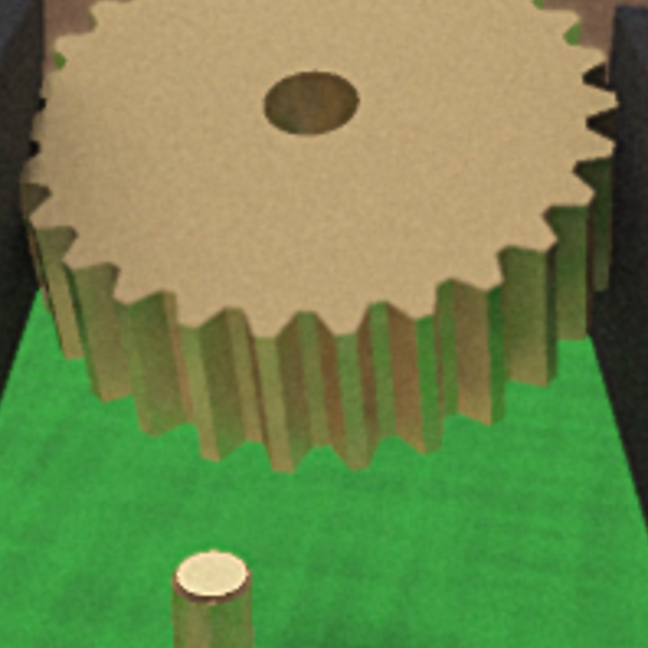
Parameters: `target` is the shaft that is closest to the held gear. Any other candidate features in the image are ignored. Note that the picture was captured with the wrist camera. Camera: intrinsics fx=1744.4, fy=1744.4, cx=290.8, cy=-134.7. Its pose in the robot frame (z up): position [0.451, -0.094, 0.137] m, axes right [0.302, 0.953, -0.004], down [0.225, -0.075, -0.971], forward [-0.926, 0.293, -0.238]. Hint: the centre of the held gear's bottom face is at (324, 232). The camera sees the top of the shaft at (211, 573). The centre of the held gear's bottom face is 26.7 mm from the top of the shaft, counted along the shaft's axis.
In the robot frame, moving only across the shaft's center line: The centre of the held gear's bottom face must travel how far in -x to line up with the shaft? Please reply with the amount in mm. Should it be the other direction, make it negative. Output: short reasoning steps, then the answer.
Move right ≈ -8.3 mm, along [0.29, 0.96, 0.00]
Move away from the camera ≈ -0.5 mm, along [-0.96, 0.29, 0.00]
x: -8.3 × 0.29 + -0.5 × -0.96 = -1.9 mm
Answer: +1.9
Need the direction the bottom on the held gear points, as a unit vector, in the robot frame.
[-0.30, 0.18, -0.94]
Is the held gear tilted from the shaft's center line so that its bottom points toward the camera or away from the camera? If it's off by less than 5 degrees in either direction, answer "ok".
Away
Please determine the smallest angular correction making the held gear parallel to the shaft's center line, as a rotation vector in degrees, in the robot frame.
[-11, -17, 0]
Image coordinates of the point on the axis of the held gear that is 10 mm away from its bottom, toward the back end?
(313, 125)
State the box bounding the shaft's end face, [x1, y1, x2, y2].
[177, 552, 246, 595]
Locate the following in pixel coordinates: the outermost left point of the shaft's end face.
(177, 574)
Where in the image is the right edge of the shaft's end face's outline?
(246, 573)
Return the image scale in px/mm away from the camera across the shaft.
8.6
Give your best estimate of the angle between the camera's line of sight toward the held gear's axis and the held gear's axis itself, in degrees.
45 degrees
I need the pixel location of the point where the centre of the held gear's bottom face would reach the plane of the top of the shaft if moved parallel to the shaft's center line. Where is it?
(324, 567)
